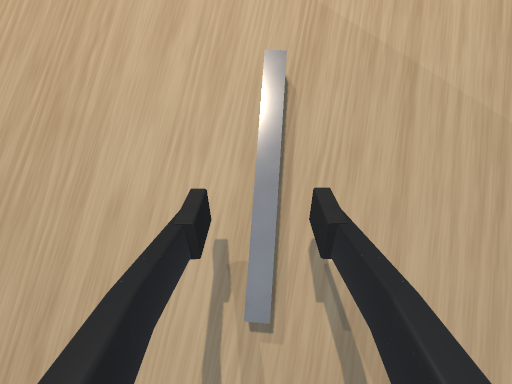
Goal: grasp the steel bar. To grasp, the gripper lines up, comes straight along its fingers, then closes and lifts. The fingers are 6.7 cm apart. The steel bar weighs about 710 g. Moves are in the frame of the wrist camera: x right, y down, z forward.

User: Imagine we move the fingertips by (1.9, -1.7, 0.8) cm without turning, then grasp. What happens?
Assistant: The fingers miss it, and close on air.

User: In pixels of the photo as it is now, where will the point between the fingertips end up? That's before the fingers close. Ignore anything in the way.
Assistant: (286, 179)

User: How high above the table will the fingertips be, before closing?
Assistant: 3.8 cm

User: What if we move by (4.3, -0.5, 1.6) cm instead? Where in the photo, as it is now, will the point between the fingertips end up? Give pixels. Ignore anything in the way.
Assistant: (318, 197)

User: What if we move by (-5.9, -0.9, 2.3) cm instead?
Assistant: (181, 191)
